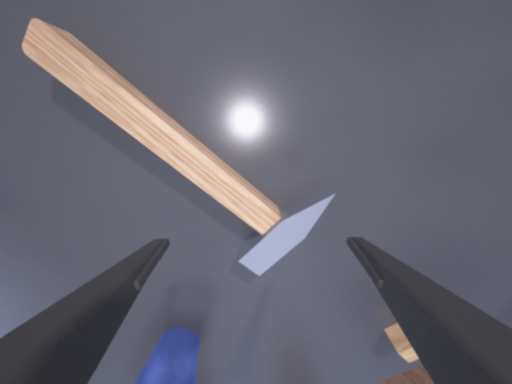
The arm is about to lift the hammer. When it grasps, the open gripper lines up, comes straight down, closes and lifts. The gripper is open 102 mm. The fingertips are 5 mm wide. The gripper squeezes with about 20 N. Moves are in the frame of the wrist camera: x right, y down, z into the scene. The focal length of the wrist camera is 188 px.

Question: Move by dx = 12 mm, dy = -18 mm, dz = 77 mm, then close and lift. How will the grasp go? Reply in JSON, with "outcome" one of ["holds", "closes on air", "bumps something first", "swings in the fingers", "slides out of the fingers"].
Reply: {"outcome": "slides out of the fingers"}

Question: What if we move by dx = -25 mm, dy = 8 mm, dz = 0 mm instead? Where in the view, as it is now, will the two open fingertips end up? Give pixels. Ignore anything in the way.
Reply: (126, 255) and (302, 253)

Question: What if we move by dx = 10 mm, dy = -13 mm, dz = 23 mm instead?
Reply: (199, 214) and (344, 212)

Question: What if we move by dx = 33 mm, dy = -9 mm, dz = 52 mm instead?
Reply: (236, 214) and (356, 213)

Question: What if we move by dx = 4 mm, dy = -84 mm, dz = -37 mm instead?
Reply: (136, 48) and (402, 44)
